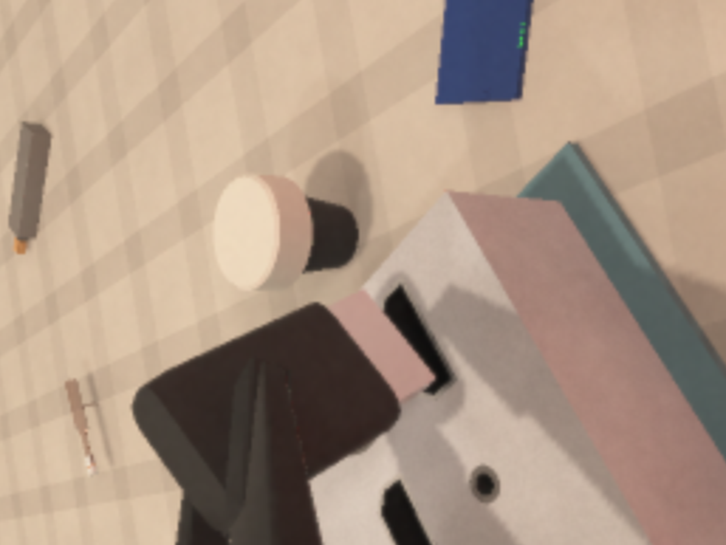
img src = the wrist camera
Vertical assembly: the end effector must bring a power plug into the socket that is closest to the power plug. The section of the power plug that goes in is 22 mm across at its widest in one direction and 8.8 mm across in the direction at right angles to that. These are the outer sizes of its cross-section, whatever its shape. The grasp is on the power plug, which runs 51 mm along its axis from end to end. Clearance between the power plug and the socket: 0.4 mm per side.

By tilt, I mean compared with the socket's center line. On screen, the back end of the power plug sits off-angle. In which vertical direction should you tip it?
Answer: Up
